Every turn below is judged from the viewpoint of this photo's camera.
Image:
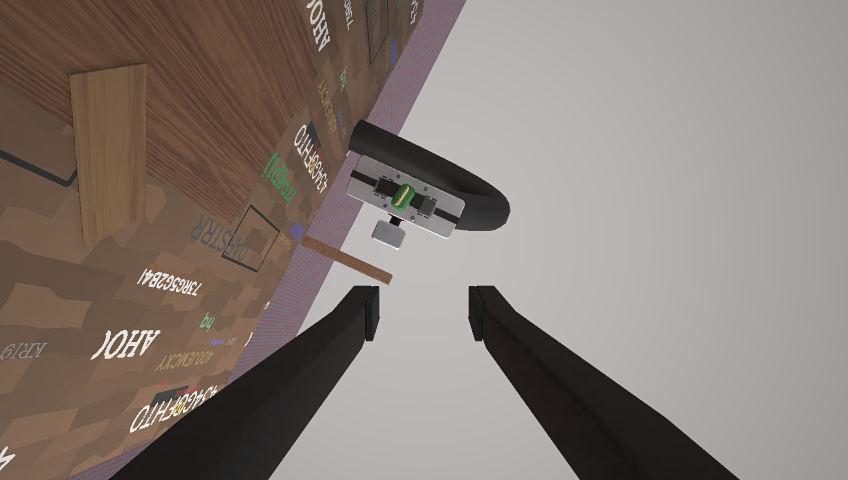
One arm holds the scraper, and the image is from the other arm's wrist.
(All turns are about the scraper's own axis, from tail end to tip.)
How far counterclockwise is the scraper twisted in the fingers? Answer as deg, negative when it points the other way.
-10
